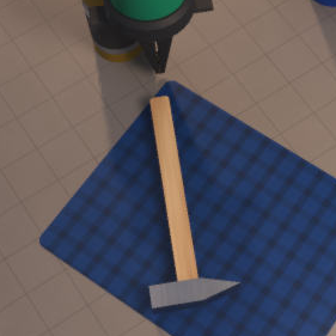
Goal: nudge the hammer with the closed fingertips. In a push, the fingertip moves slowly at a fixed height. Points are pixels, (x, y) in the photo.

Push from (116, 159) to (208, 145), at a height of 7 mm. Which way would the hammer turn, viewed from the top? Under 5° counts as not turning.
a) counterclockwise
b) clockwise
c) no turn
b
